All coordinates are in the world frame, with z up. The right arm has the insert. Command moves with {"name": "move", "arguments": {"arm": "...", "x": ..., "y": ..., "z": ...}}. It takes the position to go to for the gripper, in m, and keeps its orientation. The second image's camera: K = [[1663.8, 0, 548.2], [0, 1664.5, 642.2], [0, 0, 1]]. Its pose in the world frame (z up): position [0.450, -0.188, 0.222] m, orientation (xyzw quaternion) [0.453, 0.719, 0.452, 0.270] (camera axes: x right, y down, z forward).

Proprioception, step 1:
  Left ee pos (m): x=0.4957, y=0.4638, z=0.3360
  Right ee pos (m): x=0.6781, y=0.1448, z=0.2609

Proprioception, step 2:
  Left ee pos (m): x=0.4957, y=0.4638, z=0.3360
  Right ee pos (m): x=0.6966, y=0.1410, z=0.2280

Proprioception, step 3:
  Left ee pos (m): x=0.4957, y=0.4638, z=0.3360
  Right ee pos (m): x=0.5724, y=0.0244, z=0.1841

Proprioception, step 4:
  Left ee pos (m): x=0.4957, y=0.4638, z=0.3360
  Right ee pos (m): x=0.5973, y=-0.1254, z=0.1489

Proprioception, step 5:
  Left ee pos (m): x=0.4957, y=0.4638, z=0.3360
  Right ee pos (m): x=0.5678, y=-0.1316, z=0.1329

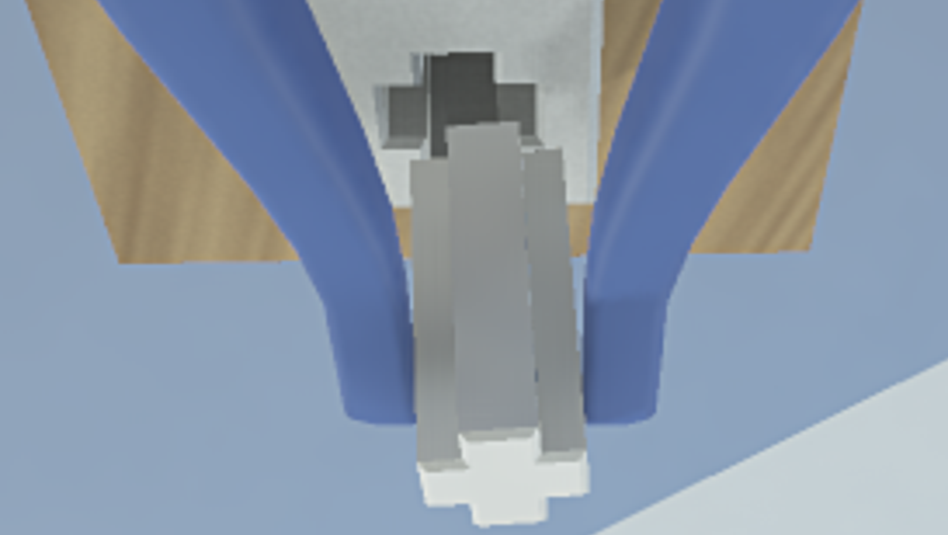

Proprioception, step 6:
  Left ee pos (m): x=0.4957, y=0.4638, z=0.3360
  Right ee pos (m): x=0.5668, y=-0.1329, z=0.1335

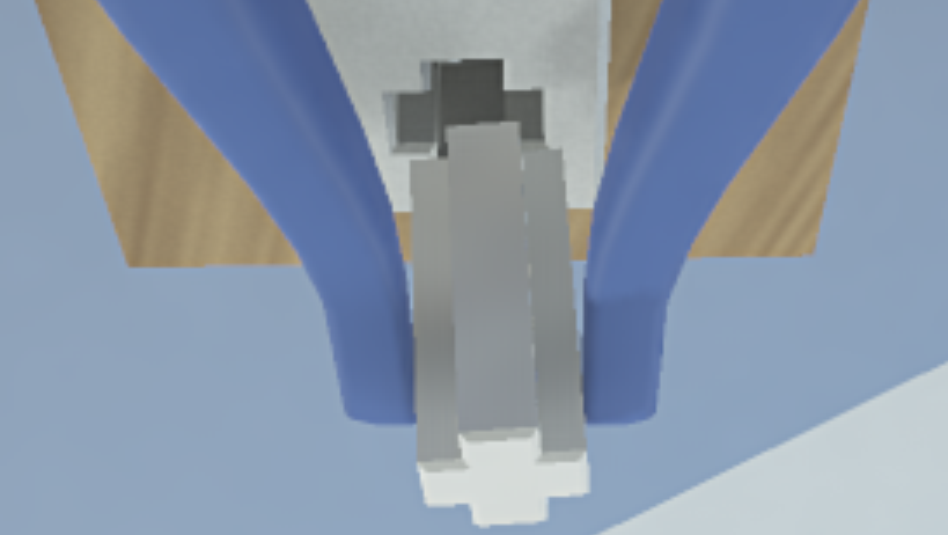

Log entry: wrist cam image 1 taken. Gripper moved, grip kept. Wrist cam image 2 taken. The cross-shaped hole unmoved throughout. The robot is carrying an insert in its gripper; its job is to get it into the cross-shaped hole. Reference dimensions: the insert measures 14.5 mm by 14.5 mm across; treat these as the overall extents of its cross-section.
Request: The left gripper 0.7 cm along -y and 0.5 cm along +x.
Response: {"name": "move", "arguments": {"arm": "left", "x": 0.5007, "y": 0.4568, "z": 0.3360}}
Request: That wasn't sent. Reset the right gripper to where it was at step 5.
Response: {"name": "move", "arguments": {"arm": "right", "x": 0.5678, "y": -0.1316, "z": 0.1329}}
